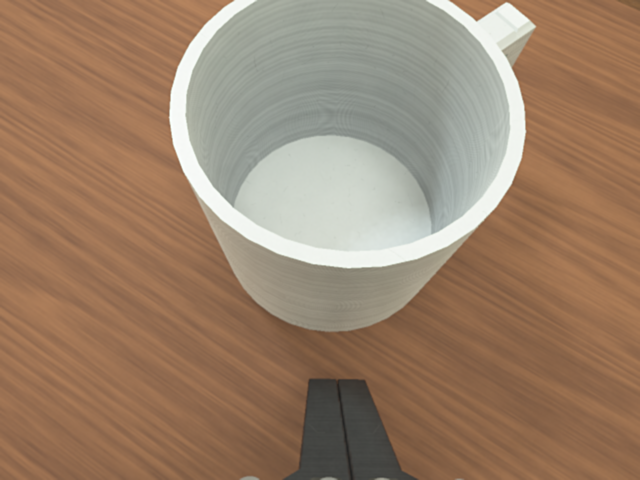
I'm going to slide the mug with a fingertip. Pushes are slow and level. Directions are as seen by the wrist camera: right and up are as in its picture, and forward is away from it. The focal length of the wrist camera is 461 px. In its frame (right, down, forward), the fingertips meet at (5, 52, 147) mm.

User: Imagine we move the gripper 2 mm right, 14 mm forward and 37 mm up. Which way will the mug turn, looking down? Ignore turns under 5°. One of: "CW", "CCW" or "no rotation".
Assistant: no rotation

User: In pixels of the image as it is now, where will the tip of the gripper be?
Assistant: (342, 282)

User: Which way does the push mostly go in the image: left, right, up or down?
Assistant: up

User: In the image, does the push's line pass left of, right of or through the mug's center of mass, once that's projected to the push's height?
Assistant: Through it

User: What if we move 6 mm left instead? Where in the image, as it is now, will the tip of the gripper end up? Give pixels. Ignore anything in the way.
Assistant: (318, 402)

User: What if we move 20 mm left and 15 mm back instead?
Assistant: (268, 420)
